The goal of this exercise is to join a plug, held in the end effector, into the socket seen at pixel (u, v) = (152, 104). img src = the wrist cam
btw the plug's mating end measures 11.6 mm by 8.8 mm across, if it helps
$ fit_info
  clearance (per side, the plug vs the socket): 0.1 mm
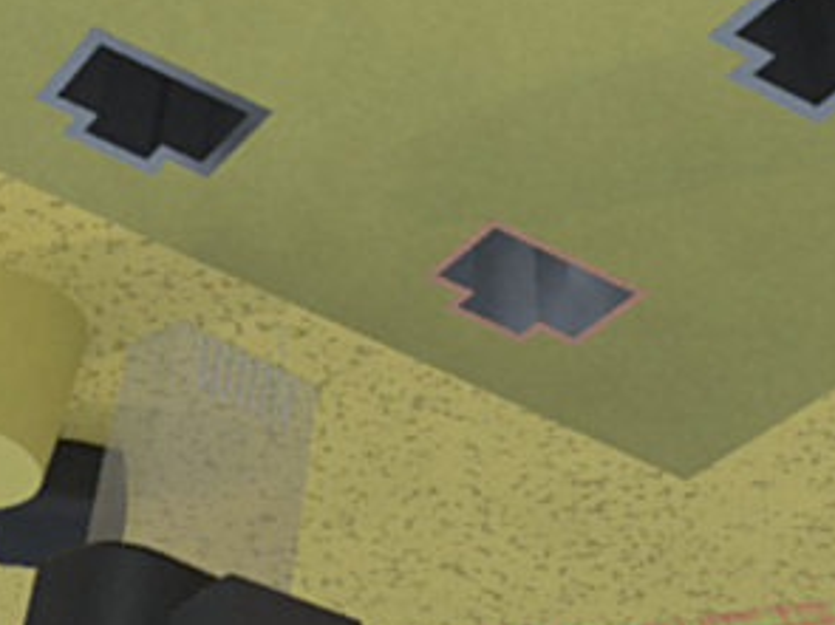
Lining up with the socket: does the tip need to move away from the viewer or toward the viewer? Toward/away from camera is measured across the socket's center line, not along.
toward
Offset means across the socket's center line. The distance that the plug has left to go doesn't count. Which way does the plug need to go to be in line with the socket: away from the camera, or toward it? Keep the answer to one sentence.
It needs to go toward the camera.
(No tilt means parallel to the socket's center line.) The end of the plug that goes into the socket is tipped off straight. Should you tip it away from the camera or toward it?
away
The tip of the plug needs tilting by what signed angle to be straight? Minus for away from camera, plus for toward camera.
-10°
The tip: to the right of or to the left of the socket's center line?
right
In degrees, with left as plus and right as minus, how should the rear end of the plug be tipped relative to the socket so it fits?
-3°
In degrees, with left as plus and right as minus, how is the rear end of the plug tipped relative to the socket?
+3°
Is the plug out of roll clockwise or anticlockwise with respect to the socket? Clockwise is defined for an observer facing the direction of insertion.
clockwise
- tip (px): [223, 360]
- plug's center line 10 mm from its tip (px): [197, 511]
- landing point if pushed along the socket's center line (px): [237, 238]
